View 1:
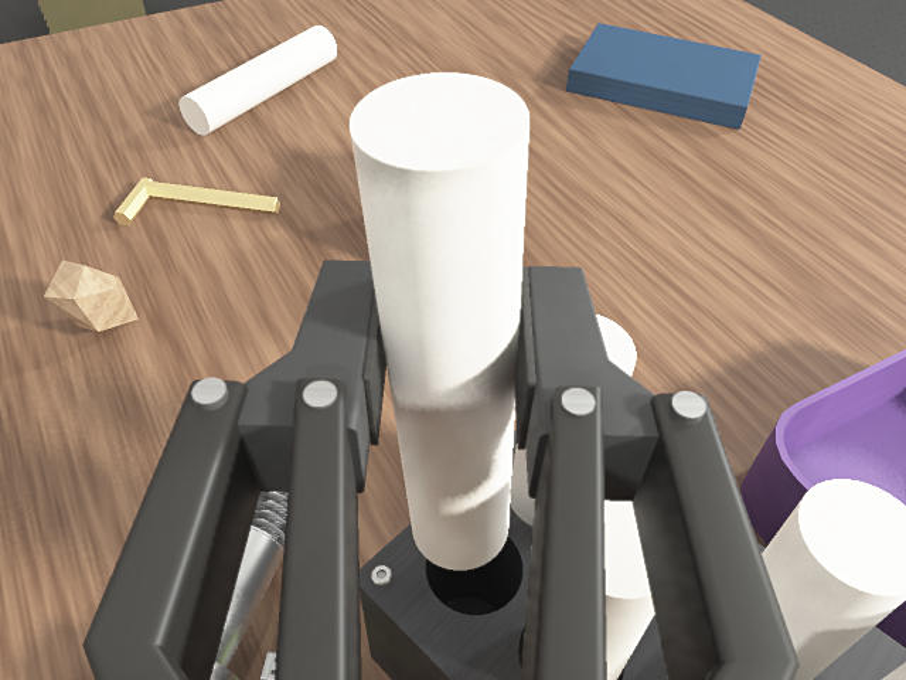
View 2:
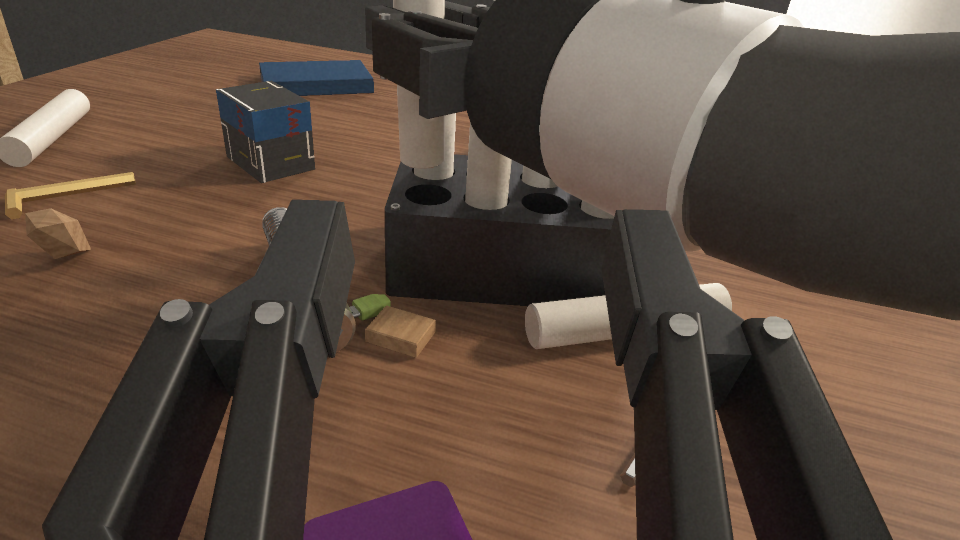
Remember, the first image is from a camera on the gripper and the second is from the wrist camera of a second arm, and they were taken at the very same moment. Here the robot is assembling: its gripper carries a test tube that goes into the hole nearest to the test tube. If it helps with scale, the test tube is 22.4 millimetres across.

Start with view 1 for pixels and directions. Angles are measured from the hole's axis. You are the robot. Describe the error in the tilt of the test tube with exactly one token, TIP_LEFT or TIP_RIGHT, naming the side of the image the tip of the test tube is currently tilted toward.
TIP_RIGHT

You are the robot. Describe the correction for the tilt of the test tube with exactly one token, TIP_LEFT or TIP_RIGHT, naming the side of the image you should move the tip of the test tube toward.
TIP_LEFT

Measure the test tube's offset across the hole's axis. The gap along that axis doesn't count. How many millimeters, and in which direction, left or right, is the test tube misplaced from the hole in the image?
4.1 mm, left

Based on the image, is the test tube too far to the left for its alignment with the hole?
Yes
